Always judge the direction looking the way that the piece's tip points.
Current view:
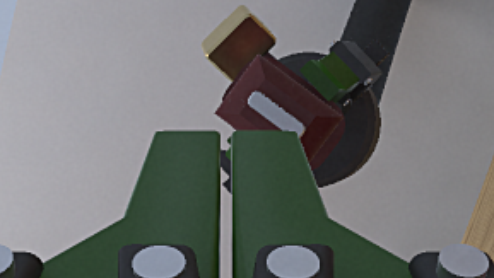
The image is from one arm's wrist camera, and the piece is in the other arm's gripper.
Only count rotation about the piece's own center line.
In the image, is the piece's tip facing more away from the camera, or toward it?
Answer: Toward

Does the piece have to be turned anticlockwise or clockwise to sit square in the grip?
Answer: Anticlockwise
